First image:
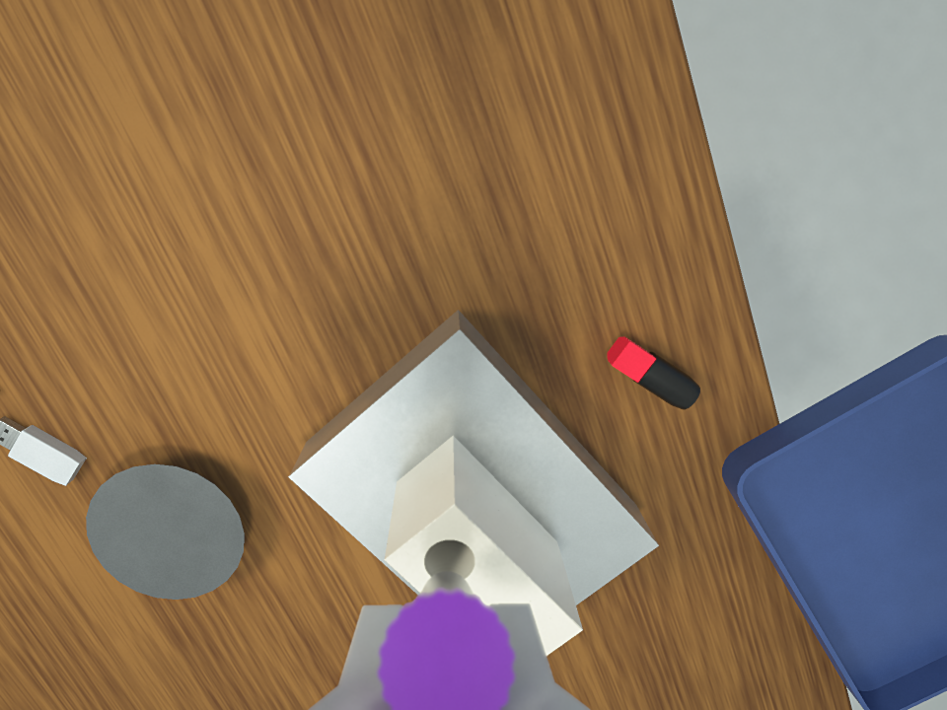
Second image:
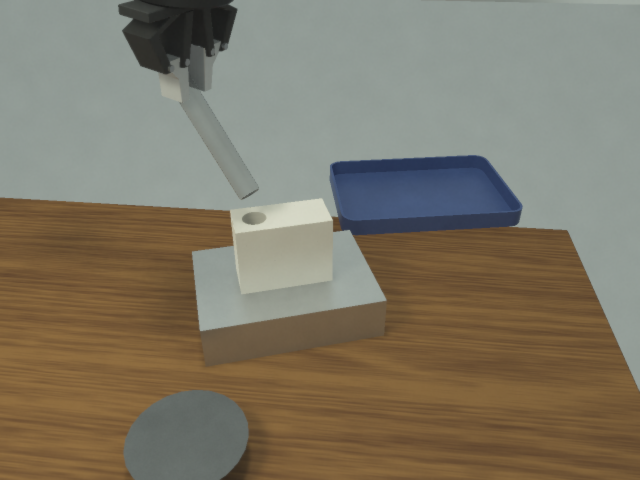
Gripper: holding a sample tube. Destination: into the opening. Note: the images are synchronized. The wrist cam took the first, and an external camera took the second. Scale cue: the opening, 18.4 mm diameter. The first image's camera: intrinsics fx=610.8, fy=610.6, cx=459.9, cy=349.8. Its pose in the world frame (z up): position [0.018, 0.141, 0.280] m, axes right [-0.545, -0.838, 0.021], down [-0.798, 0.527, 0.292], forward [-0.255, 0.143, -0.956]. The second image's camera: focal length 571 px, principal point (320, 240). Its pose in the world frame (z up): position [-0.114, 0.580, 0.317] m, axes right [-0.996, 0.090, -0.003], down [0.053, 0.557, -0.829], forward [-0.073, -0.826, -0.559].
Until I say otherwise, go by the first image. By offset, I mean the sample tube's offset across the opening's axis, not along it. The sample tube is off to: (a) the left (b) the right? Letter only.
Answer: a

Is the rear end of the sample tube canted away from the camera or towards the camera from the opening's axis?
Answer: Towards

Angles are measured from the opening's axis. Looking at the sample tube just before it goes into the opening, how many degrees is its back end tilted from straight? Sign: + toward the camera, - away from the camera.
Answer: +34°

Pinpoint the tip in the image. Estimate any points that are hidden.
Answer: (446, 598)

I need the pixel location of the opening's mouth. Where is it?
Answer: (449, 561)

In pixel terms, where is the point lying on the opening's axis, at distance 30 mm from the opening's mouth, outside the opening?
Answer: (450, 621)

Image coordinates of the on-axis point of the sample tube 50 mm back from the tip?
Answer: (446, 616)

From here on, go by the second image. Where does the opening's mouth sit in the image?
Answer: (254, 218)

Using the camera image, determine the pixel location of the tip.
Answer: (250, 194)

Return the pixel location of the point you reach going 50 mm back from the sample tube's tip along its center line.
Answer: (212, 133)

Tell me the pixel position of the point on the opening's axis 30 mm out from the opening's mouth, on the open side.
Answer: (251, 182)

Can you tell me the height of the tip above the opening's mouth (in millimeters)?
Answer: 21 mm

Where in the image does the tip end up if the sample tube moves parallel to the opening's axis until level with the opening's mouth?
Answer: (252, 218)

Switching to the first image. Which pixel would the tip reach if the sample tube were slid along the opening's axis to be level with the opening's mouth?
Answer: (446, 559)

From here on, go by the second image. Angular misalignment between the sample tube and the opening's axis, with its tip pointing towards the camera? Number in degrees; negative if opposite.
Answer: 22

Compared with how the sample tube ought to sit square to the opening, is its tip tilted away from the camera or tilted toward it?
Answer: Toward it
